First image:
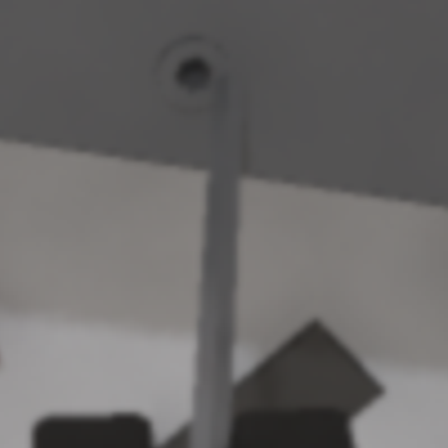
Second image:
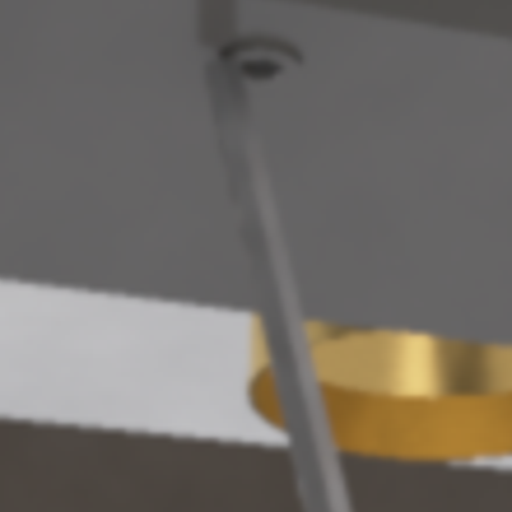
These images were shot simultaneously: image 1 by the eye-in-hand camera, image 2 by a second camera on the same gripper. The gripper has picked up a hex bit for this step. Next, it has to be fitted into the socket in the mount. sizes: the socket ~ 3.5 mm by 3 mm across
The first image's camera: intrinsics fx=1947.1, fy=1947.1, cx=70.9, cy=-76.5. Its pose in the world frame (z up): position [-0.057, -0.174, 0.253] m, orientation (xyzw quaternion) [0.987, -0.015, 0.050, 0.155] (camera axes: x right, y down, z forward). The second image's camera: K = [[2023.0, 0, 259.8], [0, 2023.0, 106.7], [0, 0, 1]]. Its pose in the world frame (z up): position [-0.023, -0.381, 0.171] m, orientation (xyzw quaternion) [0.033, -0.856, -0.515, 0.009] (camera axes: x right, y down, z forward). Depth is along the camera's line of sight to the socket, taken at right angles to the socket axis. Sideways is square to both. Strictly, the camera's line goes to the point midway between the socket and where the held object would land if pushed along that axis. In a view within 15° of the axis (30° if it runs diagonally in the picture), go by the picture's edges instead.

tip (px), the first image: (228, 86)
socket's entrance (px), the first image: (193, 75)
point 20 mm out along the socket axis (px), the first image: (234, 168)
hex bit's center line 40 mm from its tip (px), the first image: (213, 385)
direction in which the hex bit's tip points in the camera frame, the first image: [0.10, -0.47, 0.88]
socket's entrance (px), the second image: (259, 70)
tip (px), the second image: (221, 67)
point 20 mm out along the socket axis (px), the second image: (254, 303)
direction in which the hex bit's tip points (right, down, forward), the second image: [-0.19, -0.78, 0.60]
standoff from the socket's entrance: 0 mm
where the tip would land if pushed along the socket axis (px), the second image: (221, 61)
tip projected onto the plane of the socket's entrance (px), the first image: (227, 84)
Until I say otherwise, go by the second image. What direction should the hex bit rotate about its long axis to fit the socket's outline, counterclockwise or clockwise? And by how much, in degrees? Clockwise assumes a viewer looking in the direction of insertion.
Unclear from this view: probably between 25 deg clockwise and 8 deg counterclockwise. A closer look or another angle would help.
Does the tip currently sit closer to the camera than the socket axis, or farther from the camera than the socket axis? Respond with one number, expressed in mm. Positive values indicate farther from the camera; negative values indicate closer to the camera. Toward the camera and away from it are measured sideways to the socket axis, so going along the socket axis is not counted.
-1
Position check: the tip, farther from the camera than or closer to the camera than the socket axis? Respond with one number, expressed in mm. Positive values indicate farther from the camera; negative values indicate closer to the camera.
-1
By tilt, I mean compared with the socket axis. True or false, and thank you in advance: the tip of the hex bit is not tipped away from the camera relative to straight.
False
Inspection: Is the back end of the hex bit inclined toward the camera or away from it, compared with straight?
The back end is inclined 10° toward the camera.
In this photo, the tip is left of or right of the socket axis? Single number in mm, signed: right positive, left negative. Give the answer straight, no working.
-3
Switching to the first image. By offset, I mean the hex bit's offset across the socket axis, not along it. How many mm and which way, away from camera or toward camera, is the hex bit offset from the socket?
2 mm away from the camera.
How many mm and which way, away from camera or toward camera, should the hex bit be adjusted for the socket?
2 mm toward the camera.
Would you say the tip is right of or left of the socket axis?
right
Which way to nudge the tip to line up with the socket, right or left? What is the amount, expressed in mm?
left, 2 mm
